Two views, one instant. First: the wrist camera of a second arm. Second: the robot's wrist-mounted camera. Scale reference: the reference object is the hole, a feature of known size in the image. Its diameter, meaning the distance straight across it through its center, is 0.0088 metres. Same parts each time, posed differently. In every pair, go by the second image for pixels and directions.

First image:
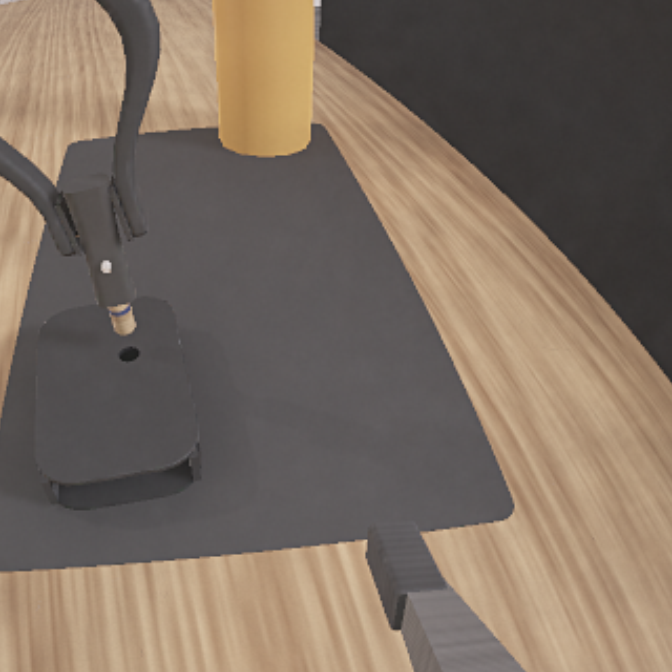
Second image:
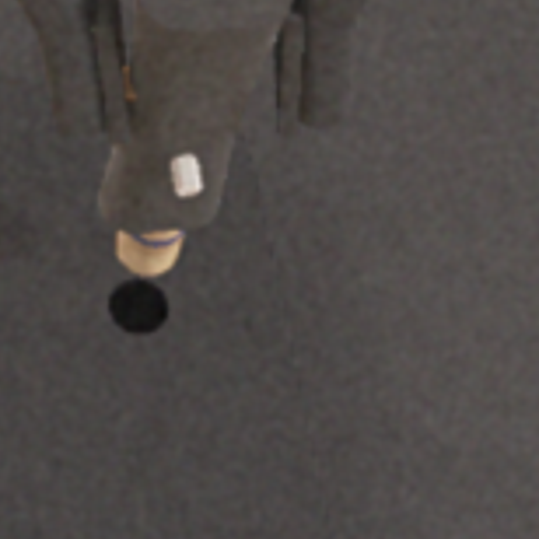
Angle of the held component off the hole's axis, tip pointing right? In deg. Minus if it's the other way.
+1
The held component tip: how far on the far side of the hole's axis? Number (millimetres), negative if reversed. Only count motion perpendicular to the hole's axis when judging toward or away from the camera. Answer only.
+3.7
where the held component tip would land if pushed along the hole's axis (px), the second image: [135, 281]
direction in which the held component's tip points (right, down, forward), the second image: [-0.20, 0.24, 0.95]
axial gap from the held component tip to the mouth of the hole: 11.0 mm

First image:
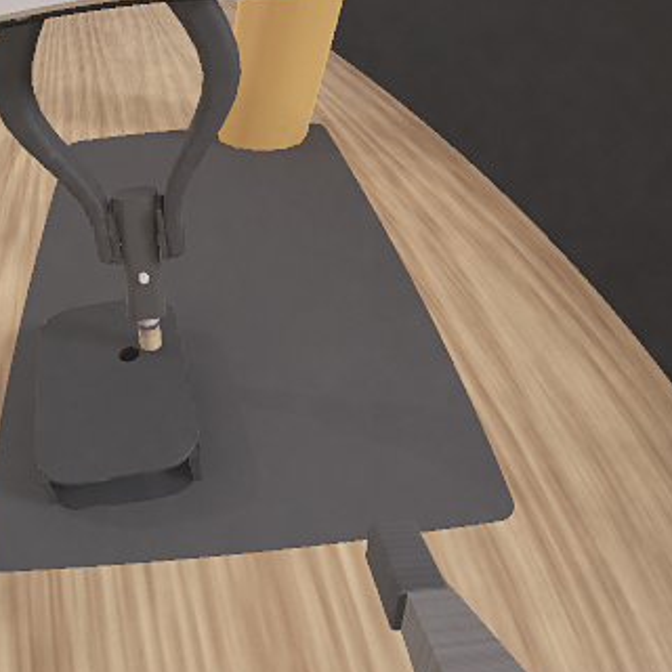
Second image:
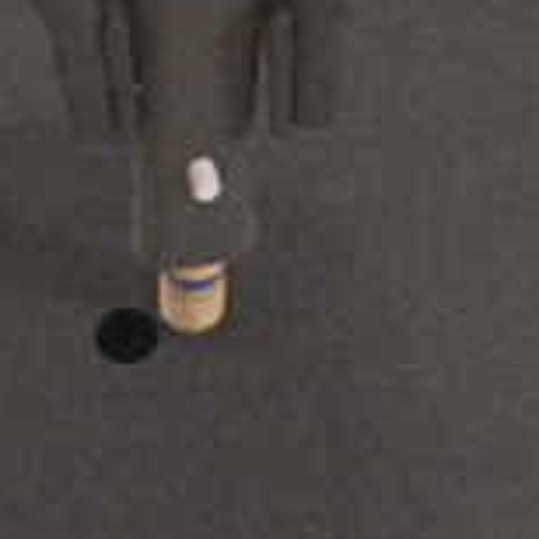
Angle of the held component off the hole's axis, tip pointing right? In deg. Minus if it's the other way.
-2
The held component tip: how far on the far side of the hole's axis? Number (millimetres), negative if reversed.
+3.3
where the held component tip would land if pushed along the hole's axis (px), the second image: [191, 310]
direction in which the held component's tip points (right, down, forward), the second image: [-0.08, 0.44, 0.90]
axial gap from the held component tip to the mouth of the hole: 1.4 mm

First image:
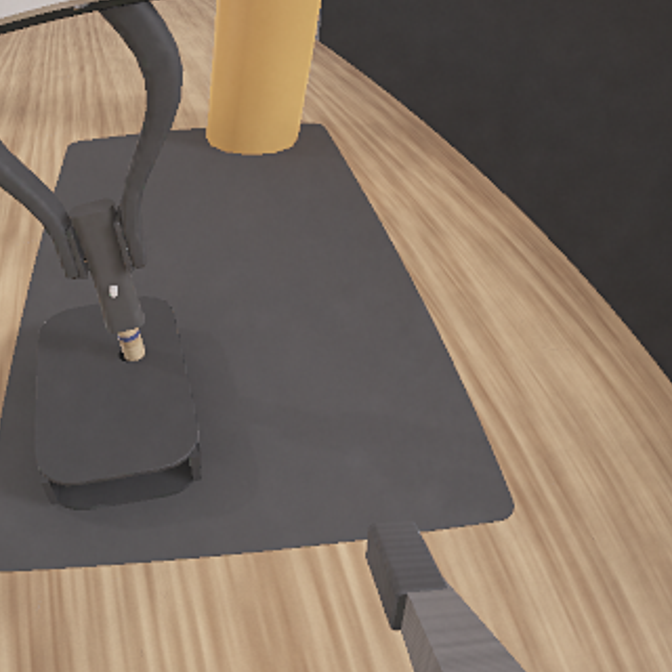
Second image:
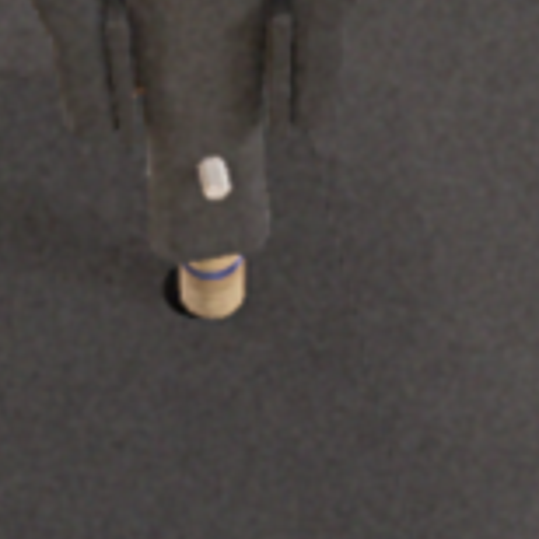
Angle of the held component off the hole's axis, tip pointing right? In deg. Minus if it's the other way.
+5
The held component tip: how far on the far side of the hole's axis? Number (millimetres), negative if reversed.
-0.2
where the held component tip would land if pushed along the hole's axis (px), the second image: [212, 293]
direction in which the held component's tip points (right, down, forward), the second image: [-0.04, 0.39, 0.92]
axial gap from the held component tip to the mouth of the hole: 0.5 mm
